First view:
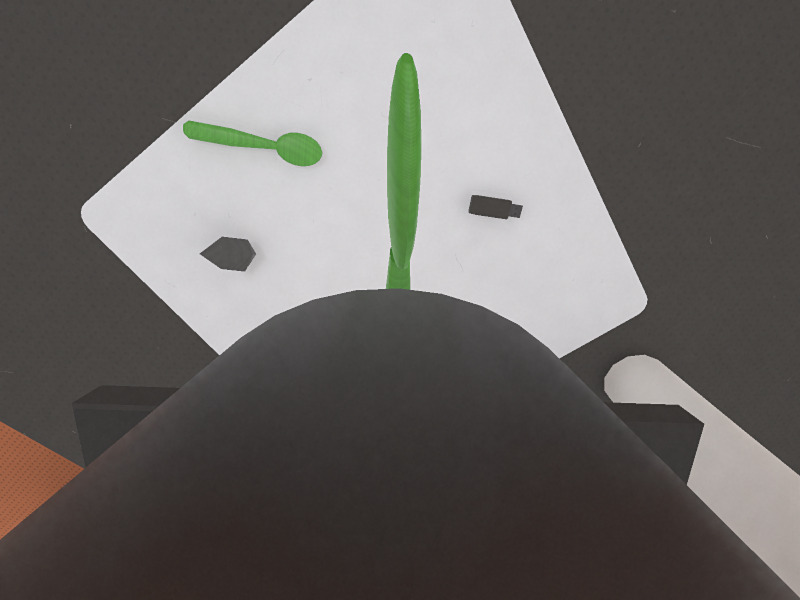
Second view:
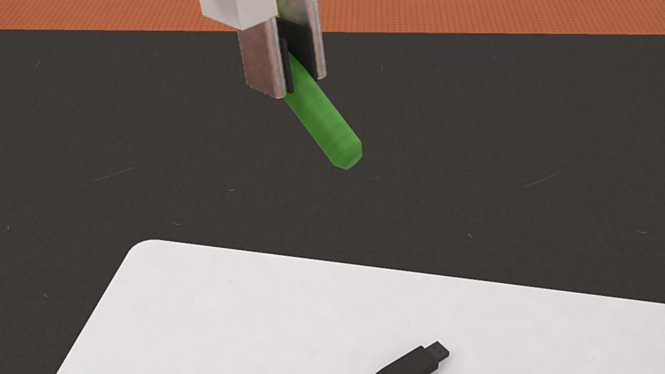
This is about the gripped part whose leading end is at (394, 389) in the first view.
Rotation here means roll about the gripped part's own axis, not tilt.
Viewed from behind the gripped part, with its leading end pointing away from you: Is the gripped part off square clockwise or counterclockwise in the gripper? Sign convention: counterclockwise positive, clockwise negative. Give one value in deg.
+5

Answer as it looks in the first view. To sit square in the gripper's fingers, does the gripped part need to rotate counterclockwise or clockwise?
Clockwise
